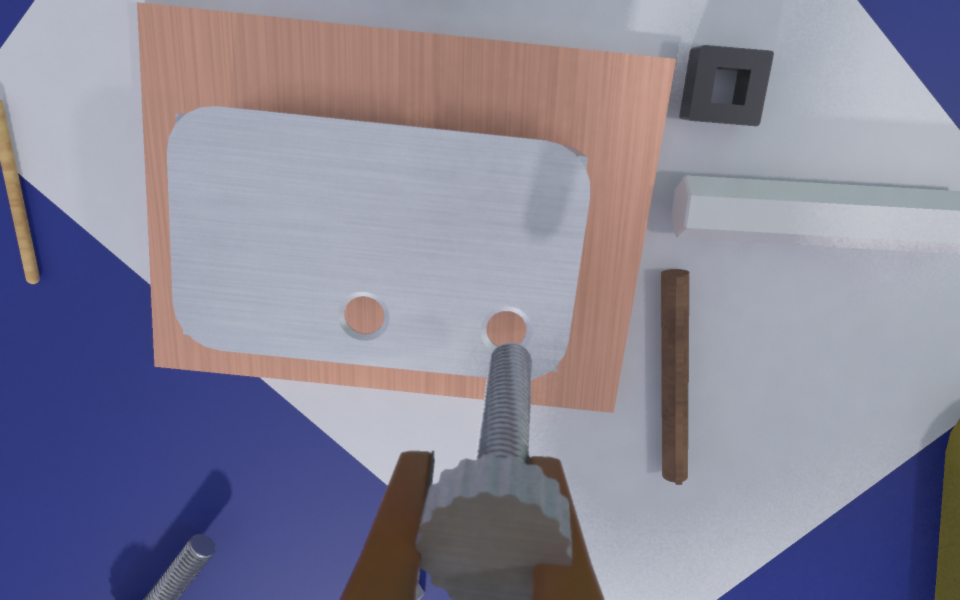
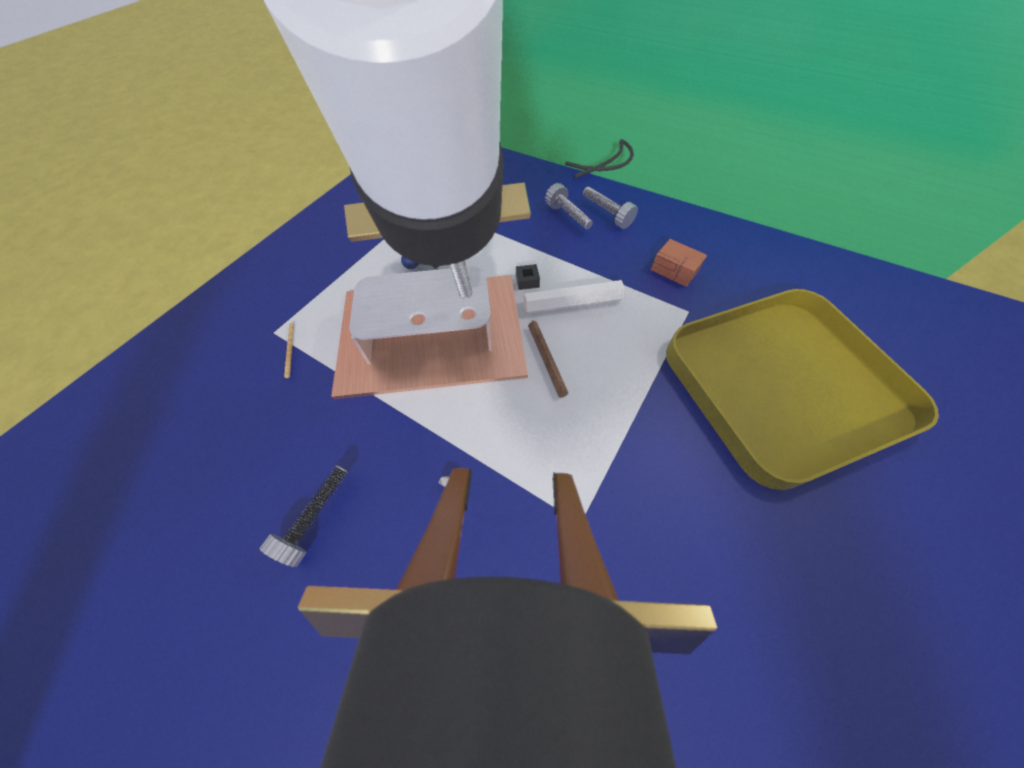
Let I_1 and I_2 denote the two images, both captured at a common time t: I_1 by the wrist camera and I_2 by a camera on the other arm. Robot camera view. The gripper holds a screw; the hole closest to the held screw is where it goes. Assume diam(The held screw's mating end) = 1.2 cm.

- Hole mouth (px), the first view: (506, 331)
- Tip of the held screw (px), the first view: (510, 359)
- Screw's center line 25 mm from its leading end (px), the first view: (506, 409)
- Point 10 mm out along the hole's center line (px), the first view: (506, 342)
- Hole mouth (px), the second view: (468, 313)
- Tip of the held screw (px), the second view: (466, 293)
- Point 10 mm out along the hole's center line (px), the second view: (466, 305)
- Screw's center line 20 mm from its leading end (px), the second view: (461, 278)
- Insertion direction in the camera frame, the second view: [0.02, 0.51, 0.86]
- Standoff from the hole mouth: 24 mm
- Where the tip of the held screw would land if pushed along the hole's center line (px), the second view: (469, 312)
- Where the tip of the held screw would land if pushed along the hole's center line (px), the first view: (509, 330)
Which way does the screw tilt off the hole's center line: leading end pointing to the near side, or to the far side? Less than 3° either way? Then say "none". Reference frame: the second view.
Far side
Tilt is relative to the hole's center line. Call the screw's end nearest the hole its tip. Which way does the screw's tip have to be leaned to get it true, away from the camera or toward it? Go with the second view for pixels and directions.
Toward
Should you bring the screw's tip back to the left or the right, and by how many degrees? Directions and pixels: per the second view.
The left, 3°
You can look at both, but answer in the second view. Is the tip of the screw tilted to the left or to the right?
The tip is tilted to the right.
